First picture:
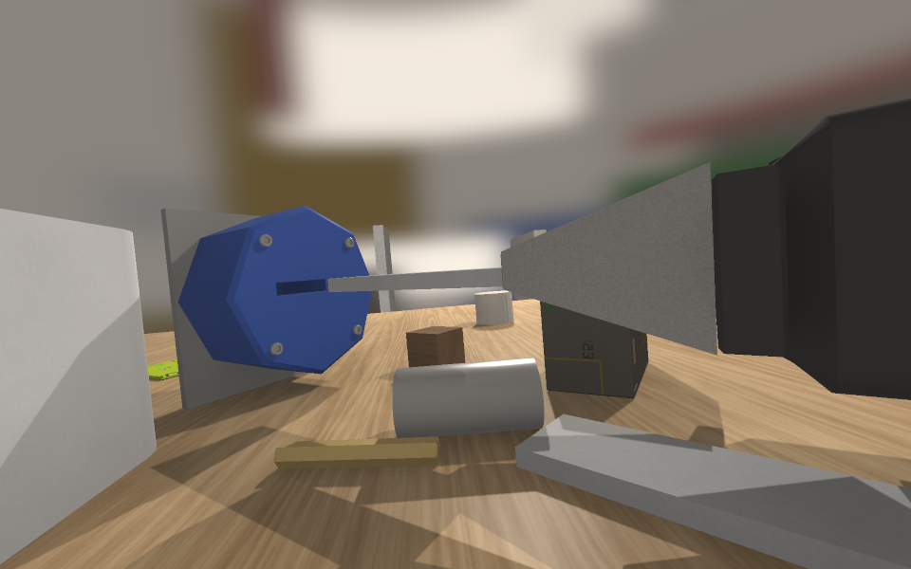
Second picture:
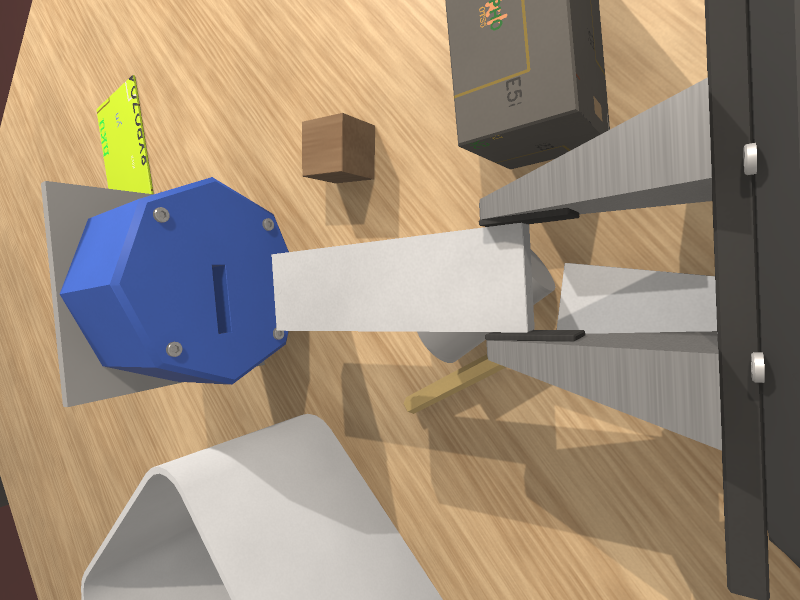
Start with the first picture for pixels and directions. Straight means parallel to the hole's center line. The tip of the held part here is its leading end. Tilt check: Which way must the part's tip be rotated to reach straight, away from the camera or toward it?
The tip must be rotated 2° toward the camera.

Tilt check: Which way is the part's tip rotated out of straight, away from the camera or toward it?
The tip is rotated 2° away from the camera.

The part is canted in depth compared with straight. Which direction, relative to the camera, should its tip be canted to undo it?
Toward the camera
